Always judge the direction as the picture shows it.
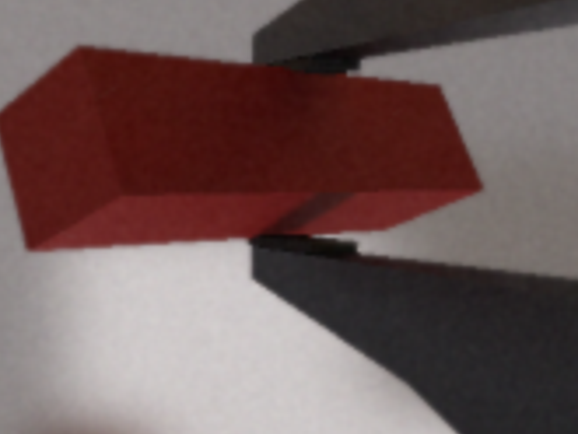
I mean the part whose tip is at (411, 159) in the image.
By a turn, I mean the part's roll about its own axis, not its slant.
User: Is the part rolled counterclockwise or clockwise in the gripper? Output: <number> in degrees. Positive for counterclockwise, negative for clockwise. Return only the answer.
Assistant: 23.6
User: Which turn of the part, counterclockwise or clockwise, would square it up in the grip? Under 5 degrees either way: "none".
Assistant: clockwise
